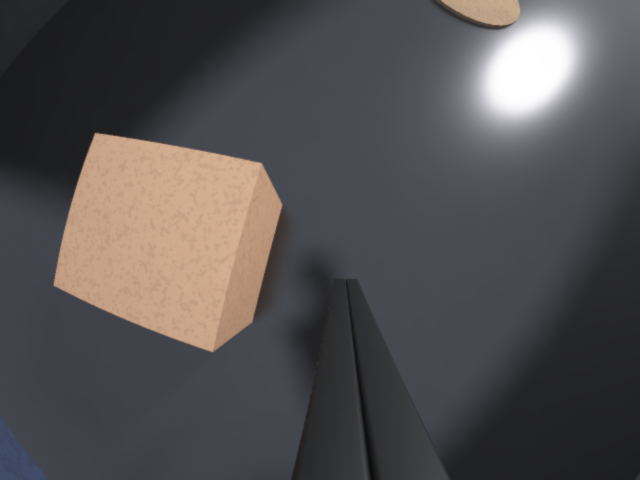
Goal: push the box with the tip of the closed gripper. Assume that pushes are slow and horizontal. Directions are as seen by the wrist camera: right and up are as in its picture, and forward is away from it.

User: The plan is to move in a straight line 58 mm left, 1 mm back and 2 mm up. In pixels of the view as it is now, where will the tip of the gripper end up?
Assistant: [186, 286]

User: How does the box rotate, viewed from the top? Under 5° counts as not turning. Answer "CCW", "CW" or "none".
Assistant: CW
